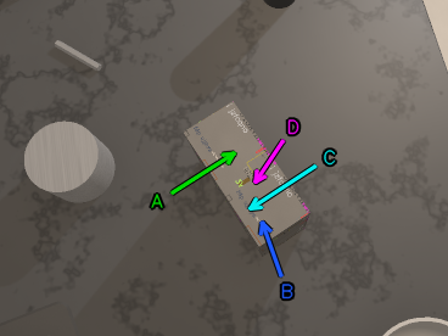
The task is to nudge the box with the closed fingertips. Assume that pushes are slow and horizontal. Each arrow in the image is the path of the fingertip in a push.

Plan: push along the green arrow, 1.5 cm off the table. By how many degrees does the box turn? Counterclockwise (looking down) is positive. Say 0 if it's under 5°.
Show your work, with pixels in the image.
The push goes from [172, 192] to [233, 153].
In the image, it goes mostly right.
The center of mass is at [248, 184]. Projected to the push's height, it's at [250, 191].
The push's line passes above the center of mass.
Pushing right, above the center of mass, turns it clockwise.
Answer: -36
